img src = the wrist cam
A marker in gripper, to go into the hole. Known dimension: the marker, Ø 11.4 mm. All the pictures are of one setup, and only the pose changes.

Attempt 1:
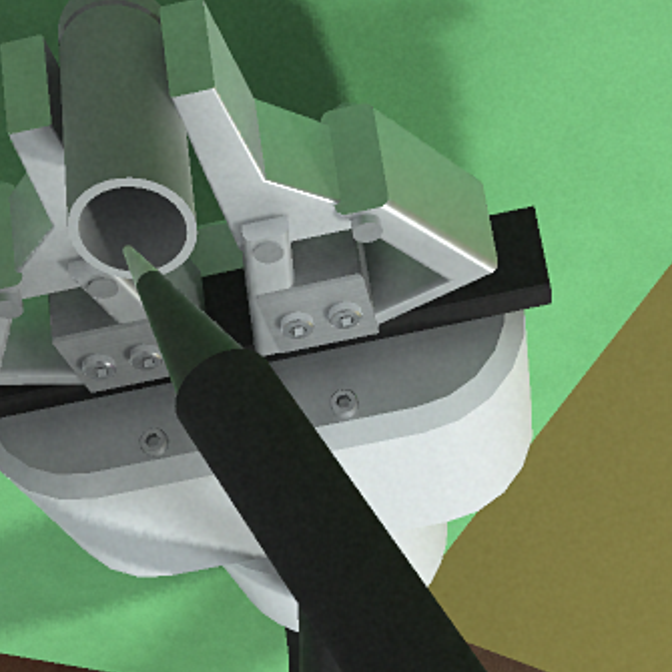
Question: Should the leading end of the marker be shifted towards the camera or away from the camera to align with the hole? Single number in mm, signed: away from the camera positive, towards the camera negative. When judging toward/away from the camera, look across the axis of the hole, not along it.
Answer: 8.0
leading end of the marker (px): [127, 249]
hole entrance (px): [133, 230]

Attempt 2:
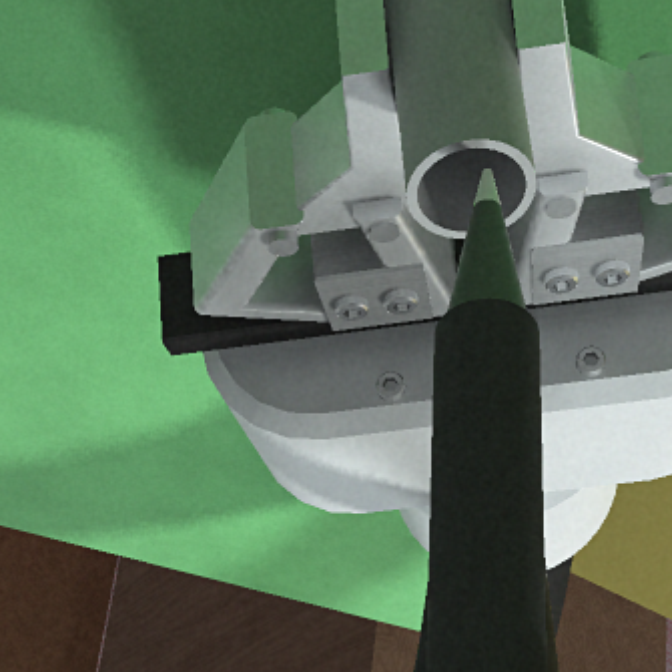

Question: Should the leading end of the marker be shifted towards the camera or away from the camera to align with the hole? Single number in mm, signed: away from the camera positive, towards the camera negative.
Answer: 4.1
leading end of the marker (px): [487, 172]
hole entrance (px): [471, 191]

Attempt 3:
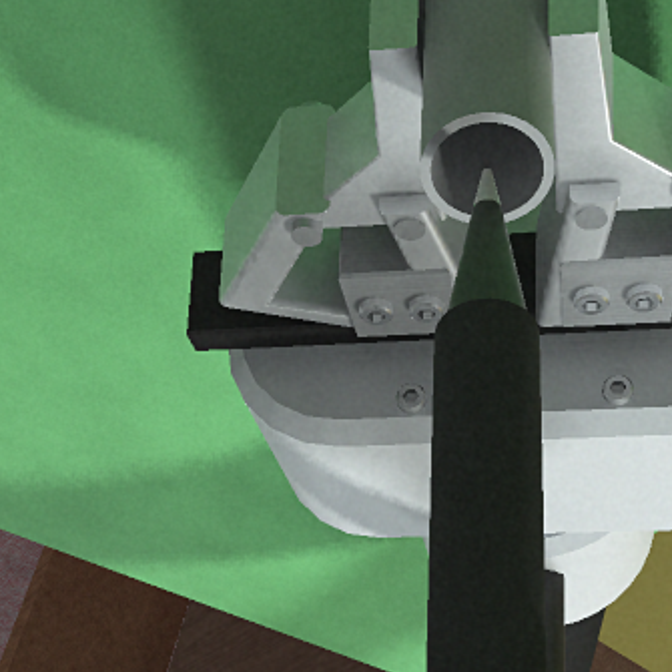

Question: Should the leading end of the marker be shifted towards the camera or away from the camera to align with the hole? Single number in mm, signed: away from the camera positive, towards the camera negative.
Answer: 0.0
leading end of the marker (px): [487, 172]
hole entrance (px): [487, 171]

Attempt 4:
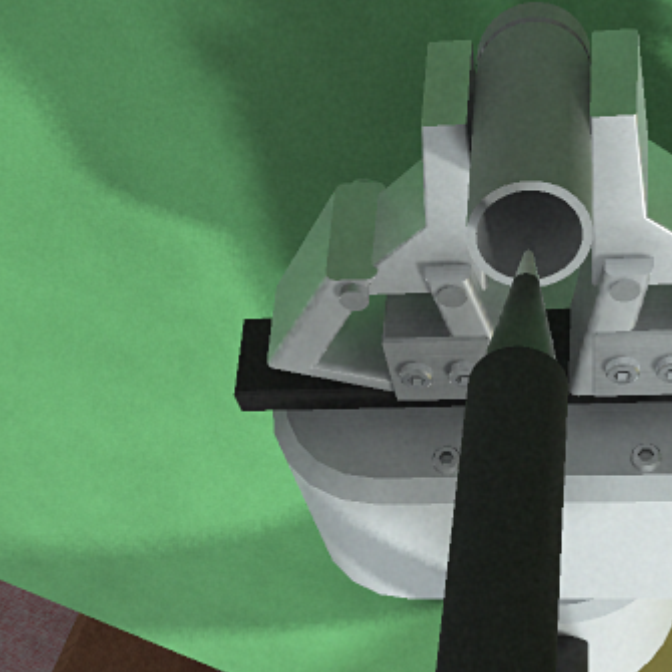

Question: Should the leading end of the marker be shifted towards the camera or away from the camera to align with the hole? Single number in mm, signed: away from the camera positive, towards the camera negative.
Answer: -1.5
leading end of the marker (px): [528, 254]
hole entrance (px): [529, 236]

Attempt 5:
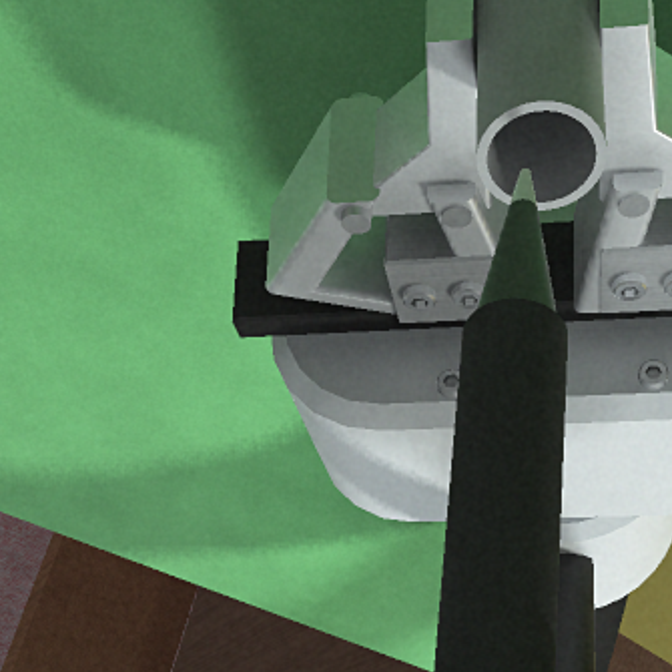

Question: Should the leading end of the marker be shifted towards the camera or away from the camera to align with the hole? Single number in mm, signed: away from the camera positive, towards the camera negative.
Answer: 3.7
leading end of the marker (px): [525, 172]
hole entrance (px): [541, 158]

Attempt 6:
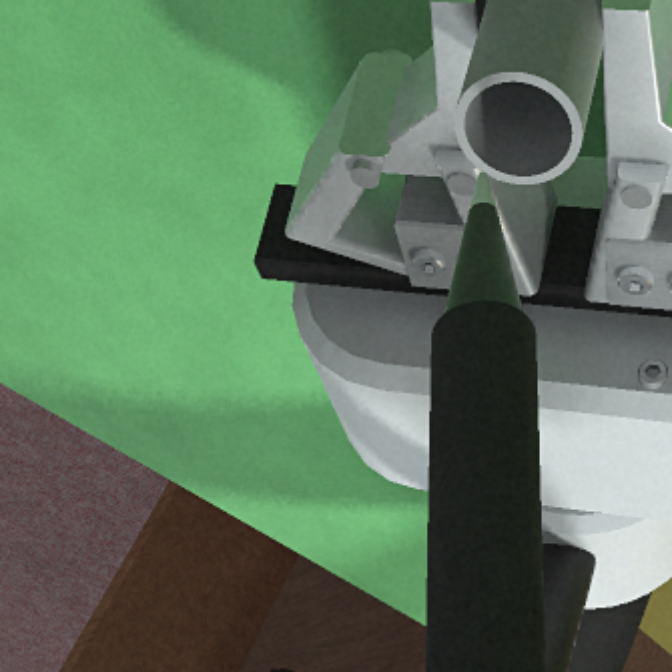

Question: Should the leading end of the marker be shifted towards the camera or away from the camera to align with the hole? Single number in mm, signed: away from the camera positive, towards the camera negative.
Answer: 0.9
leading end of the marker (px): [482, 175]
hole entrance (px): [517, 130]

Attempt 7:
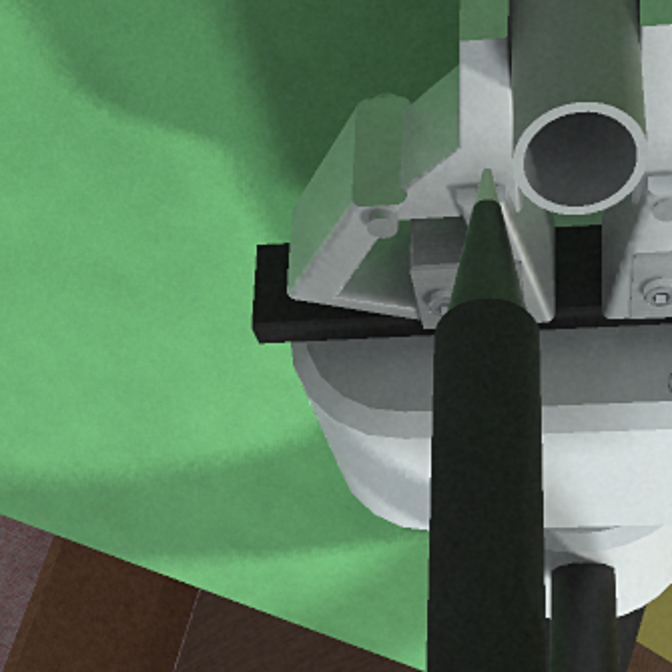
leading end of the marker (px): [487, 172]
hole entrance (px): [580, 161]

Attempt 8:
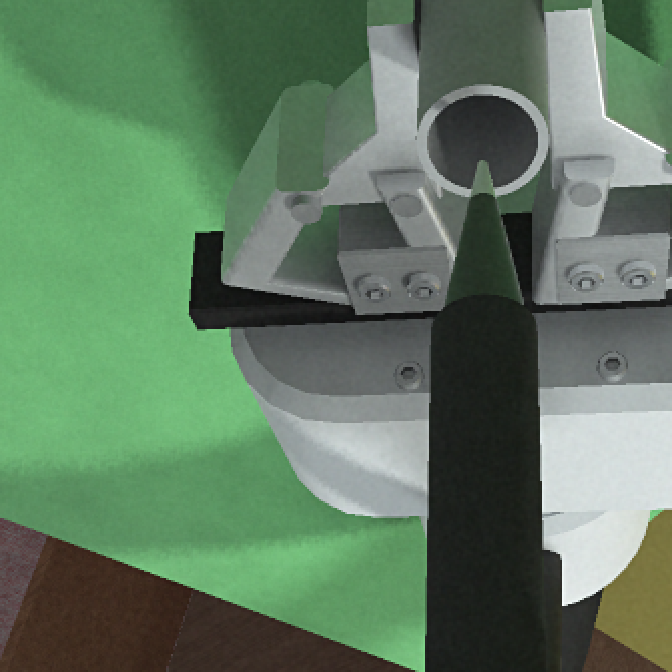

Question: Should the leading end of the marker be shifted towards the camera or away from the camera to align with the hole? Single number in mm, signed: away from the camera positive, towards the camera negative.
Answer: 2.1
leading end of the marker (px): [483, 164]
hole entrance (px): [482, 144]
